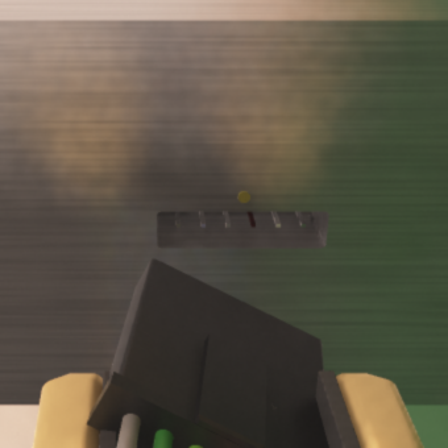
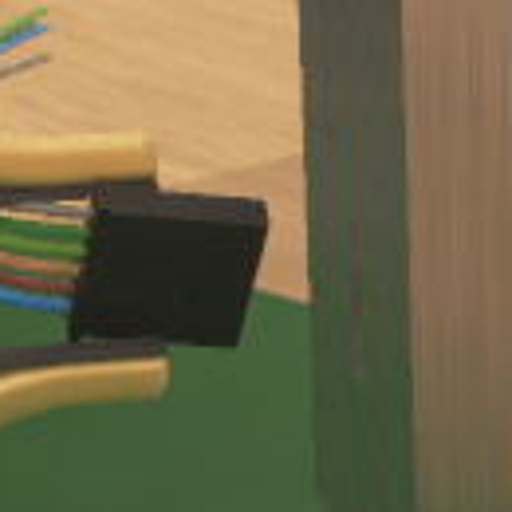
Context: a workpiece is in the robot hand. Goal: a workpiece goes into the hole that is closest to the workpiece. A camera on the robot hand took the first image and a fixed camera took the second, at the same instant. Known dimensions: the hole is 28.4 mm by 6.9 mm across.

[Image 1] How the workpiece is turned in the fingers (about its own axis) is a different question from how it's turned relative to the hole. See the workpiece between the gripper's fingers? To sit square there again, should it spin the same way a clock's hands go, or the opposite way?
It should spin the opposite way to a clock's hands, by 24°.

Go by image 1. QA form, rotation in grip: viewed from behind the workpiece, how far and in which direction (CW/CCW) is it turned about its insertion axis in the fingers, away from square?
24° CW

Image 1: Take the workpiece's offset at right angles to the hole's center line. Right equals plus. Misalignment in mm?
-5.0 mm

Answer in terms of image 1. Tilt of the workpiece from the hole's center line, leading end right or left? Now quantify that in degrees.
Right, 9°

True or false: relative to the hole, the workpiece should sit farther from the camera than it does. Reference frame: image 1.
False

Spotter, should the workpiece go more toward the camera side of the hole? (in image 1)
Yes

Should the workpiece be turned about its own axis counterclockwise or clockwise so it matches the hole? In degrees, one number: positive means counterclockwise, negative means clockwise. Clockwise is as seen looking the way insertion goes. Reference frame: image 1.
24
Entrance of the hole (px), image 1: (242,230)
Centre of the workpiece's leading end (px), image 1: (227,314)
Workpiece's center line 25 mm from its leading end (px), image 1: (215,437)
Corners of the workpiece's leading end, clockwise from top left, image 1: (152,256), (323,339), (300,370), (133,289)
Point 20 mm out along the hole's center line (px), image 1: (259,299)
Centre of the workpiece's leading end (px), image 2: (251,275)
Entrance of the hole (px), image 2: (356,299)
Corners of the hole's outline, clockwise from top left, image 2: (348,210), (358,222), (364,388), (354,374)
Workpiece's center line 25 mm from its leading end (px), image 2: (101,262)
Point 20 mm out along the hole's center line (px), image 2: (235,309)
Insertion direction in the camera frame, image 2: [1.00, -0.08, 0.04]
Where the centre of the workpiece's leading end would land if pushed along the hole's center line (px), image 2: (348,267)
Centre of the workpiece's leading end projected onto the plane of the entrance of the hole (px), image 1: (217,256)
